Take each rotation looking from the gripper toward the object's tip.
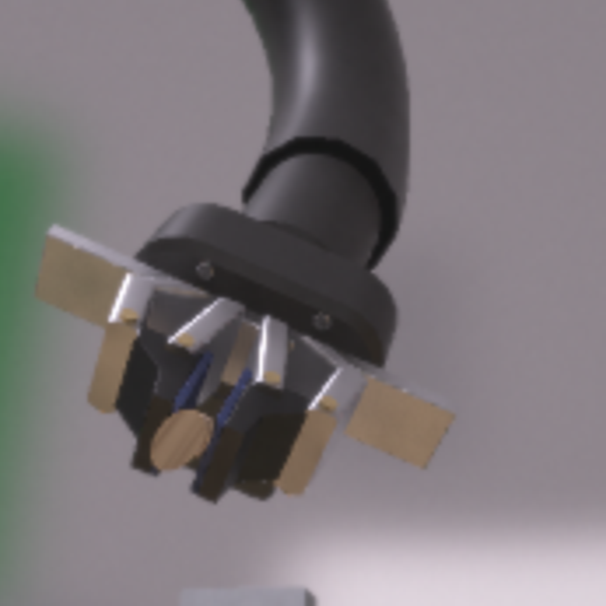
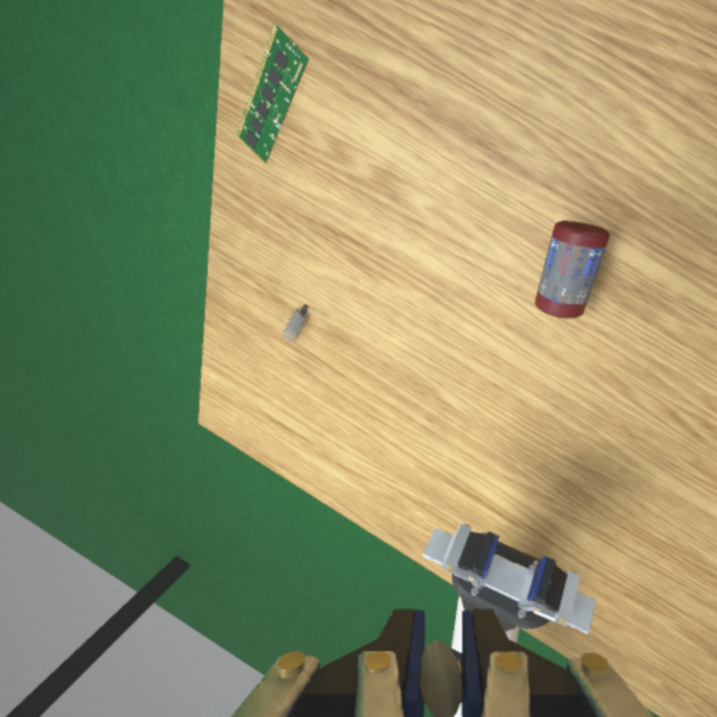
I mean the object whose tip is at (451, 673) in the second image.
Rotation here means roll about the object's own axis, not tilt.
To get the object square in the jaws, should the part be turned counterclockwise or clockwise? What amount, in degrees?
12 deg clockwise
